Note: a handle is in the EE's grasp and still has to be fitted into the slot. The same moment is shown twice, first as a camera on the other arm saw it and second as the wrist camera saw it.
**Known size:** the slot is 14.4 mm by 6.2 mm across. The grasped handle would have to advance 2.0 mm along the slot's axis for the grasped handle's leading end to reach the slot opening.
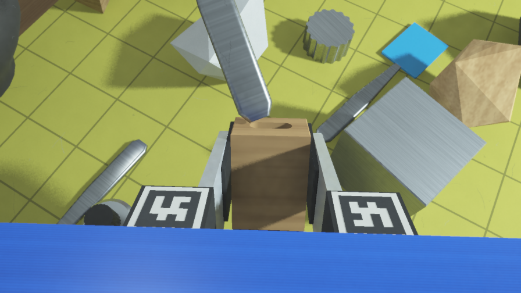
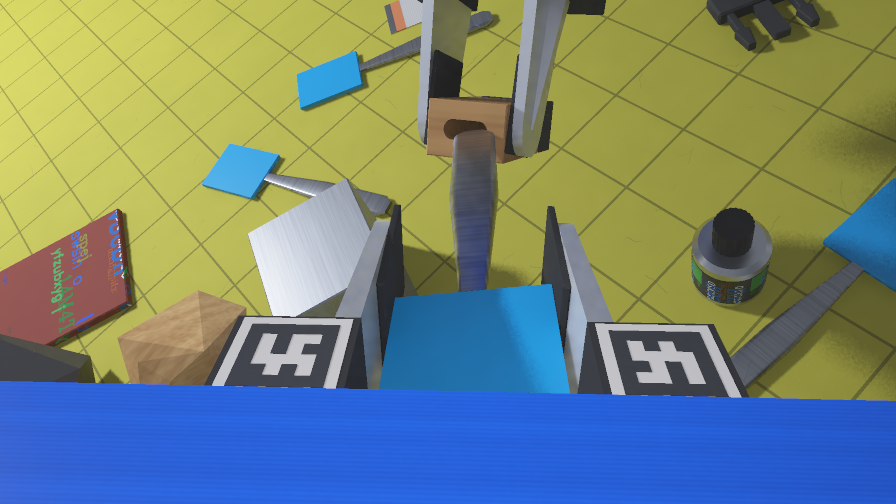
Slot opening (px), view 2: (465, 130)

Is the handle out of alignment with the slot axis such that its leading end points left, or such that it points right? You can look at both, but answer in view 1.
Right

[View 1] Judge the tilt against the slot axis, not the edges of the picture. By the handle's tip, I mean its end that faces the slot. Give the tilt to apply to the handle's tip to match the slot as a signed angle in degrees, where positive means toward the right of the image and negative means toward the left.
-21.8°
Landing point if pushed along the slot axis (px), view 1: (259, 124)
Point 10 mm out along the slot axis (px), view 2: (451, 132)
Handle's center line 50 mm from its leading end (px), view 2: (473, 214)
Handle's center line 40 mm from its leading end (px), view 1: (216, 5)
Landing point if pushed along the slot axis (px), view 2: (476, 133)

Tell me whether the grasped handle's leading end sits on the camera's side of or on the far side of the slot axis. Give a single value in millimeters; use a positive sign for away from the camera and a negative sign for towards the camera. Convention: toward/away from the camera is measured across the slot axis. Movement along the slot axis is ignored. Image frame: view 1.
+1

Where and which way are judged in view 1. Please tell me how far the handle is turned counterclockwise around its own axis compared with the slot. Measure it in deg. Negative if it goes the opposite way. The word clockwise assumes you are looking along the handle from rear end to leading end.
+7.4

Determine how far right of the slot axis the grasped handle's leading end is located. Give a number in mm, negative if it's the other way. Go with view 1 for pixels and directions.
-4
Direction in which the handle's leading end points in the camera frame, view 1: [0.35, 0.93, 0.07]

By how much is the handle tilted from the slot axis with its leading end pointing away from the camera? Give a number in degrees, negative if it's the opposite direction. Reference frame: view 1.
-17.9

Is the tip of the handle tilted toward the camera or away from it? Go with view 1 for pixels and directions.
toward
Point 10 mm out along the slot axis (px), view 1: (271, 96)
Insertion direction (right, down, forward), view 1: [-0.02, 0.92, 0.38]
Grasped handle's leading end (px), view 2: (474, 133)

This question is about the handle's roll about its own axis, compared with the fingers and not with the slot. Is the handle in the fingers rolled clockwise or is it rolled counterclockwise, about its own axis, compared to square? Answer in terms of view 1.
Counterclockwise
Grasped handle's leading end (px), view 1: (259, 119)
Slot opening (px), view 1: (270, 125)

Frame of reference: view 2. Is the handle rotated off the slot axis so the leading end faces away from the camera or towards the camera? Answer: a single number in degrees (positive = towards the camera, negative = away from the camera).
-18.5
